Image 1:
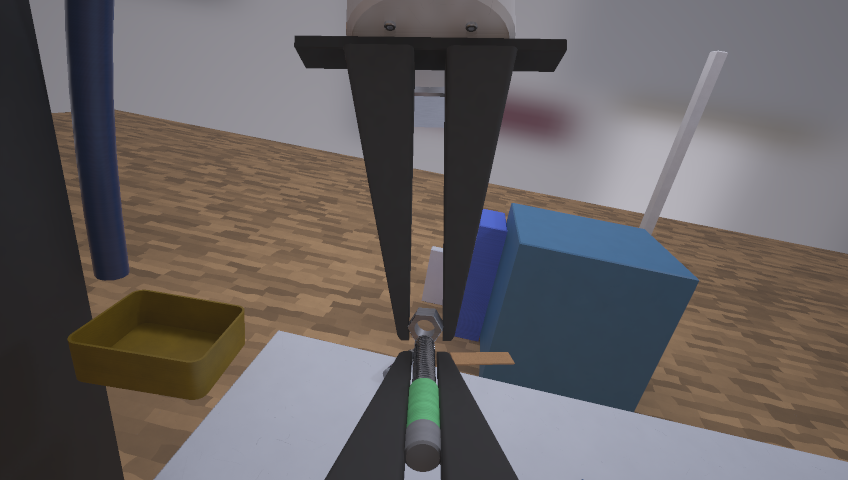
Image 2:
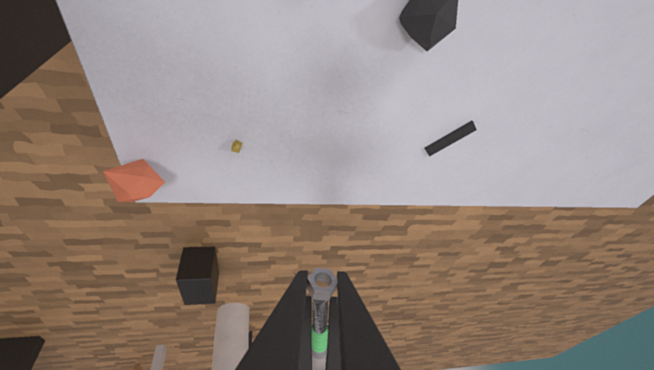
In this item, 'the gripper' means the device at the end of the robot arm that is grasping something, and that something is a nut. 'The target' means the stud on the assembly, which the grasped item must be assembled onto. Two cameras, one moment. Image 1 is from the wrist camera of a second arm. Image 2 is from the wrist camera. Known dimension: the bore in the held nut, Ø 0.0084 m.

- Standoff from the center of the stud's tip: 8.9 mm
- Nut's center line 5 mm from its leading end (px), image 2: (322, 282)
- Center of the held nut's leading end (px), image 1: (424, 329)

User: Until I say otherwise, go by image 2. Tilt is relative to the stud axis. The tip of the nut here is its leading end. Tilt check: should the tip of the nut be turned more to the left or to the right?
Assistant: right

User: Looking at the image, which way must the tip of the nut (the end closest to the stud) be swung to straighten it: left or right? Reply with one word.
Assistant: right

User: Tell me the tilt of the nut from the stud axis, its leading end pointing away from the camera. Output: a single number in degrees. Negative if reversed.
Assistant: 0
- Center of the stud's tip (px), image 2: (320, 296)
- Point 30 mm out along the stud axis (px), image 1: (425, 310)
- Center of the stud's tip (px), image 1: (424, 343)

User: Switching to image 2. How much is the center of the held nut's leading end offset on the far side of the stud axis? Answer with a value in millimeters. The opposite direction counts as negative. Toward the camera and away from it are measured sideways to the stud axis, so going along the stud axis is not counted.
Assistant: -1.5

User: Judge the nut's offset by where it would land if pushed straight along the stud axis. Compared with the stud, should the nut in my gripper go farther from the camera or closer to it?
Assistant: It should go farther from the camera.
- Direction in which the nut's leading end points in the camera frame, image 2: [-0.17, 0.79, 0.59]
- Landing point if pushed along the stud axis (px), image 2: (320, 299)
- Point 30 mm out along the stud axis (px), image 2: (321, 256)
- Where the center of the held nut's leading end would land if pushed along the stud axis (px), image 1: (424, 340)
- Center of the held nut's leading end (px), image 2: (320, 288)
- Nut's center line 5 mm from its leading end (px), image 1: (426, 323)
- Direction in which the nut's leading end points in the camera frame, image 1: [-0.15, 0.25, -0.96]
